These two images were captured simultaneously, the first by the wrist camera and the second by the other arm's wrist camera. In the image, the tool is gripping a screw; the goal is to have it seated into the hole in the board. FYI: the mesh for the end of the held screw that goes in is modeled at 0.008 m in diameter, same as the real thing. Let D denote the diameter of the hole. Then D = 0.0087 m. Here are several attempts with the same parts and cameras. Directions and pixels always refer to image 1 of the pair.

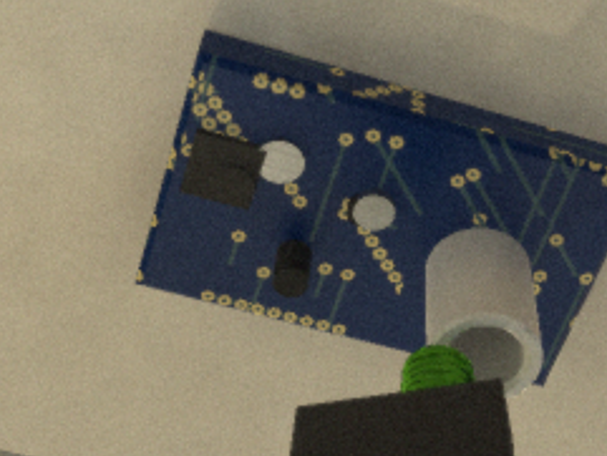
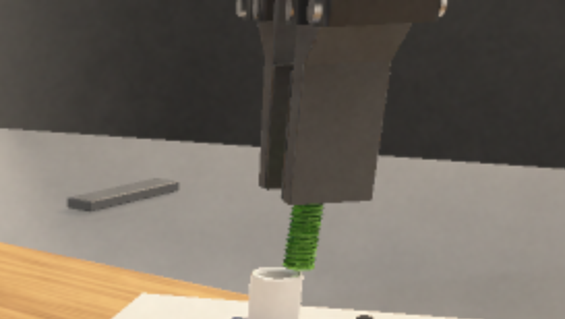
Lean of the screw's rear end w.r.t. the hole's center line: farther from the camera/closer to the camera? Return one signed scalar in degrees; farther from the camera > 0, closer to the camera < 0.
0
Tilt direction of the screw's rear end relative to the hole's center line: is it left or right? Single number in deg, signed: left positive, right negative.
4
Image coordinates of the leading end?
(438, 371)

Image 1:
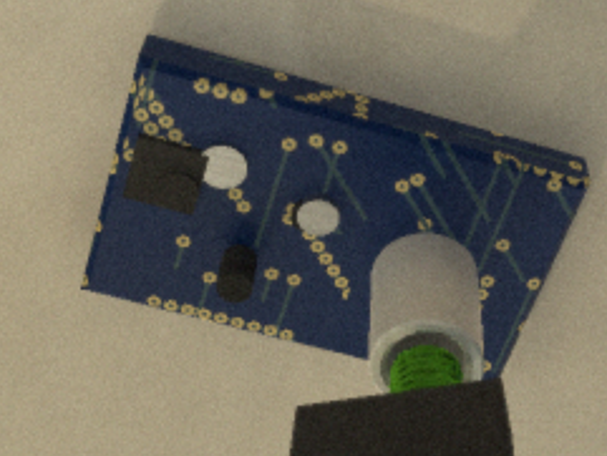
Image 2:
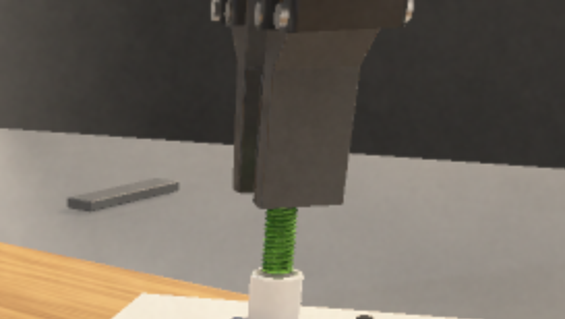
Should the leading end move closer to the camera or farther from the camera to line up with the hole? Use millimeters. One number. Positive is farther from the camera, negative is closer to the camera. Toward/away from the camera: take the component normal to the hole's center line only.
0.0
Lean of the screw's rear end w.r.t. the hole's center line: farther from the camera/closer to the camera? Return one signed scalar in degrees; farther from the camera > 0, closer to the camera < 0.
0
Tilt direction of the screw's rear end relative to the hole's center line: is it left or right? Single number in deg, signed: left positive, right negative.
0
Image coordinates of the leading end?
(426, 371)

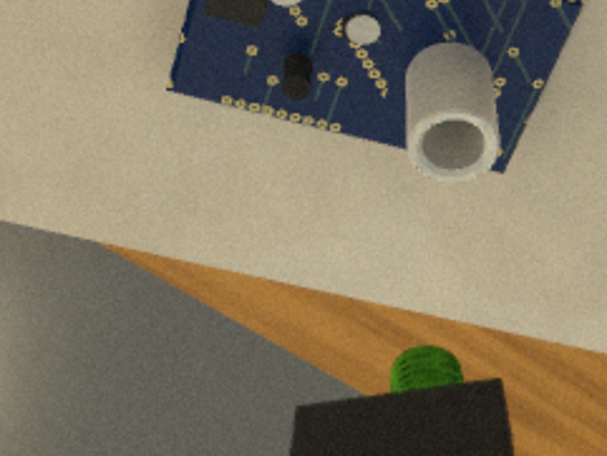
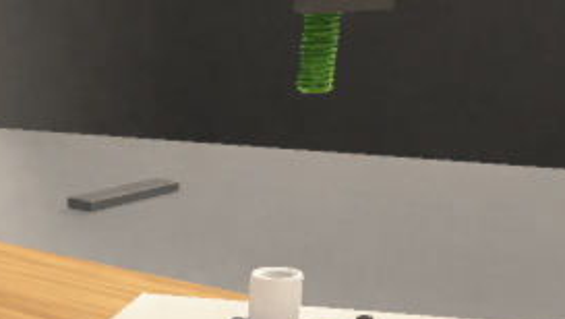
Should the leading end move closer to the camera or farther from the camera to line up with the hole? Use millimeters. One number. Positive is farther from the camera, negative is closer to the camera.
2.9
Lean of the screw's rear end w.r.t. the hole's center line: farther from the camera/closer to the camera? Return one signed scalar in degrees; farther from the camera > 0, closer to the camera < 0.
-7
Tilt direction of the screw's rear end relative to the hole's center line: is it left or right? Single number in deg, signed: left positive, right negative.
0
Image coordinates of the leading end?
(426, 371)

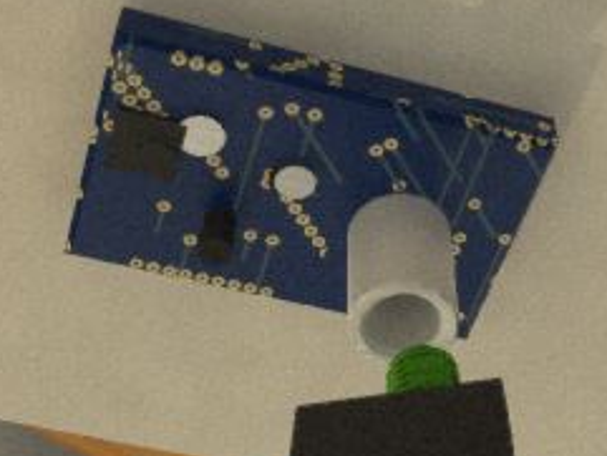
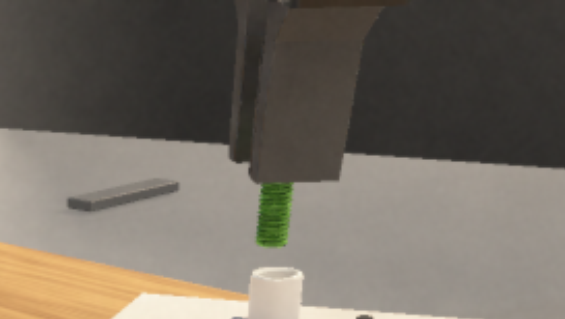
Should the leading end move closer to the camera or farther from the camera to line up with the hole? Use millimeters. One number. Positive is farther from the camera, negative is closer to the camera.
0.2
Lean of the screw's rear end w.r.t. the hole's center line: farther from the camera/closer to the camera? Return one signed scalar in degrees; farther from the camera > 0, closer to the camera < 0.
-4
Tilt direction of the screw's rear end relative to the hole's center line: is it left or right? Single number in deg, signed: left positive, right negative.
1
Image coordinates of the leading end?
(423, 371)
